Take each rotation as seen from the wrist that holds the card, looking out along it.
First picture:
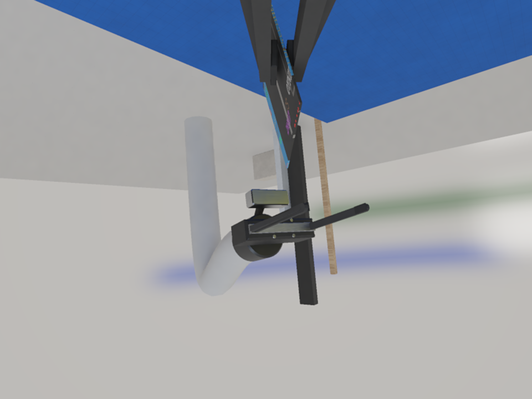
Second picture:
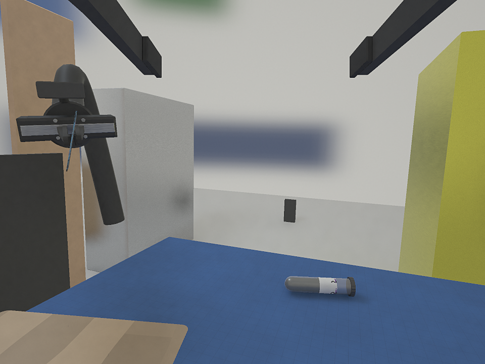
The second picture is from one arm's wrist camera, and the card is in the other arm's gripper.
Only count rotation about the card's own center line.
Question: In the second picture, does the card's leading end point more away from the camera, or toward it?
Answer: Toward
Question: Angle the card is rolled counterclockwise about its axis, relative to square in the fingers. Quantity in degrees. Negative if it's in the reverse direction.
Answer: 15
